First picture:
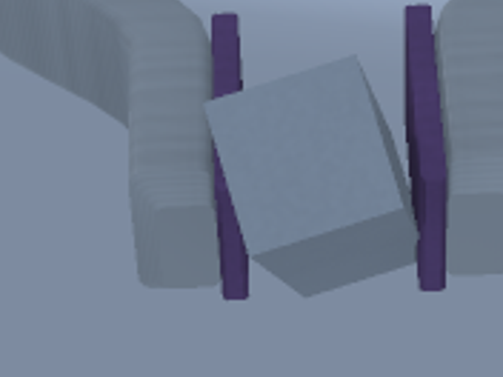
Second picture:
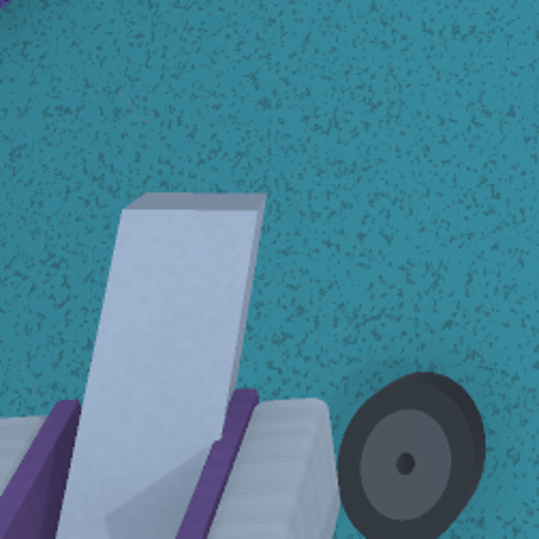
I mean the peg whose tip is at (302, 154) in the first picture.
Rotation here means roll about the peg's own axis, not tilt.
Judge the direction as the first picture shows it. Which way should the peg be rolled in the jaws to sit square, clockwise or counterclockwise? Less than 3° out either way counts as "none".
Clockwise
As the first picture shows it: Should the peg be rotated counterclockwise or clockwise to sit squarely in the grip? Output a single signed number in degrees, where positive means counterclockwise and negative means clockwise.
-14
